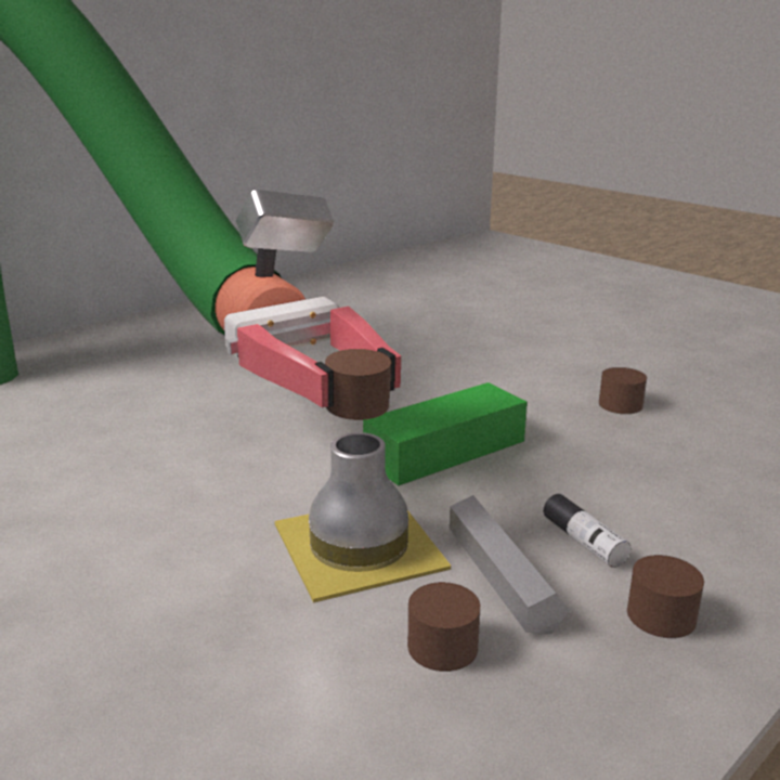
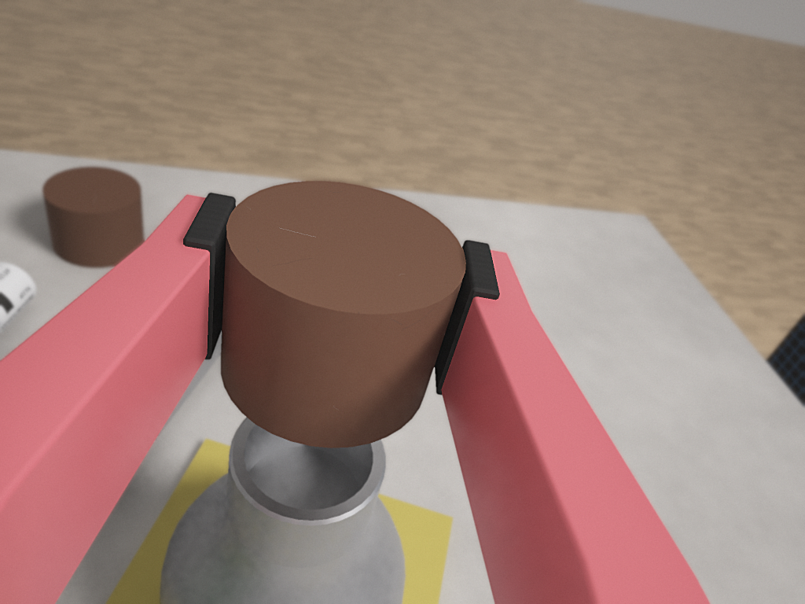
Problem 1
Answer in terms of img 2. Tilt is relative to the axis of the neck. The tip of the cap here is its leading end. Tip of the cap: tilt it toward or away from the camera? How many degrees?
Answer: Away, 2°
